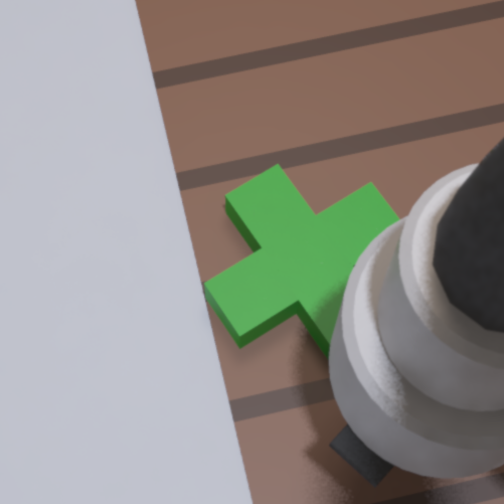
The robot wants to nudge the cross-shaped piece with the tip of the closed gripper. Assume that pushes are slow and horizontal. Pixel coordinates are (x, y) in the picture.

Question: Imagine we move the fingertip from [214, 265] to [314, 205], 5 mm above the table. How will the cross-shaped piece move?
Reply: It slides, and turns clockwise by about 40° (seen from above).

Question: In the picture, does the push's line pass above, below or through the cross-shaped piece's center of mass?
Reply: Above it

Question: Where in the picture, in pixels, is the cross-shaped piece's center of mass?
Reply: [305, 265]
